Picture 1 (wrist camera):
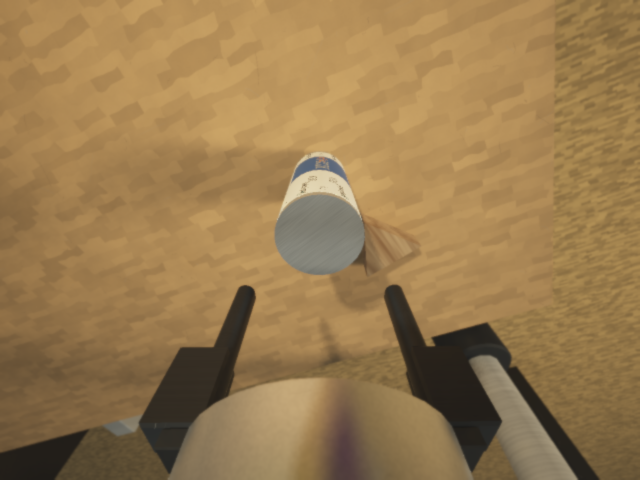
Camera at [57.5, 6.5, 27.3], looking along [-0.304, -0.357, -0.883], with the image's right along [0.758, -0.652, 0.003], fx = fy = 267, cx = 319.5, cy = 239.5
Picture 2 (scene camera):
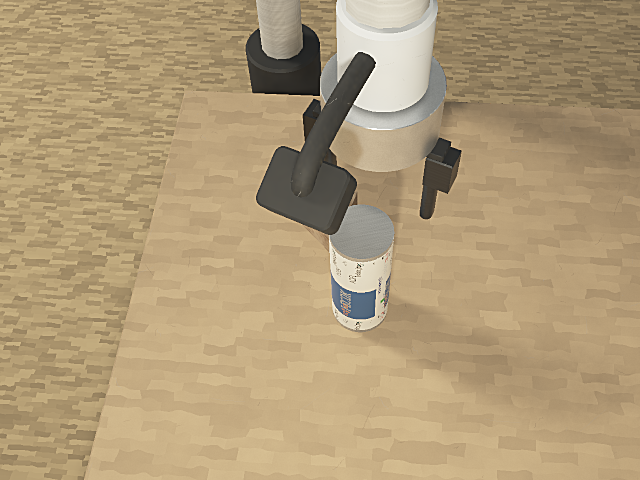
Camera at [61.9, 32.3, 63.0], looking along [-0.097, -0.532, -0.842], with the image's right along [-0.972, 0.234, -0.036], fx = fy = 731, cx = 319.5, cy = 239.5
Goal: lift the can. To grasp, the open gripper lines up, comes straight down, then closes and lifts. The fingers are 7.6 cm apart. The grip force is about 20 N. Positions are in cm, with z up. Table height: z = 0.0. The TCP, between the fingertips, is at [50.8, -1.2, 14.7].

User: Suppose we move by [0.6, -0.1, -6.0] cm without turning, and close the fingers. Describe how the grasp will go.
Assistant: It slips out as the fingers close.

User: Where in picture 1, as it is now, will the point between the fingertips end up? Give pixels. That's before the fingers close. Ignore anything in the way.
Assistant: [325, 240]

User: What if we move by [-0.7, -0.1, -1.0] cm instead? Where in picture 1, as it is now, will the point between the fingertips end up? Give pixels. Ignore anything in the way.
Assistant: [312, 288]

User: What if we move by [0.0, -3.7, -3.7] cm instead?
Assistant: [351, 290]

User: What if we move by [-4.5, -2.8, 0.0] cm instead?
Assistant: [296, 351]

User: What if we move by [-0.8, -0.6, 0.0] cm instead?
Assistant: [315, 305]
